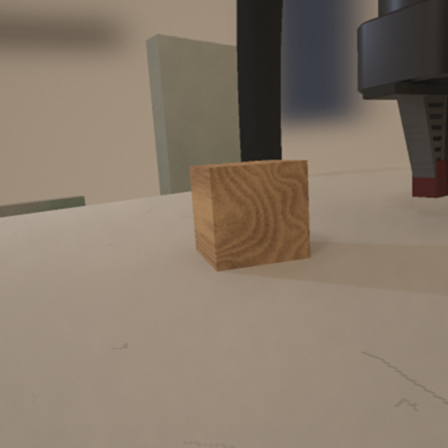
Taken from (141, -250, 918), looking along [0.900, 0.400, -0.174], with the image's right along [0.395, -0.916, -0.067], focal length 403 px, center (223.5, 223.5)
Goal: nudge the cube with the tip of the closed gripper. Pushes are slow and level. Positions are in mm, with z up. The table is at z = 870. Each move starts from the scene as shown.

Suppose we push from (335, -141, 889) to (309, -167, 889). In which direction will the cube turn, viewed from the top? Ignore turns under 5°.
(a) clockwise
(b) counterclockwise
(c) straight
b

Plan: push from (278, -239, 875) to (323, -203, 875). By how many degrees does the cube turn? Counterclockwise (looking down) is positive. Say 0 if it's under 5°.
25

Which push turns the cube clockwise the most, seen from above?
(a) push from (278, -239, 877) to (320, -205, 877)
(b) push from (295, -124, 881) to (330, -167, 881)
(b)

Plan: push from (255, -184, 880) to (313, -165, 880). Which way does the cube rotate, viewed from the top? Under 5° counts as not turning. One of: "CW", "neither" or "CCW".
CW

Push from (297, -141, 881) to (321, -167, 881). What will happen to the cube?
It slides, and turns clockwise by about 40° (seen from above).

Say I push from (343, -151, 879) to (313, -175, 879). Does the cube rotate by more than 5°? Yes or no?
Yes
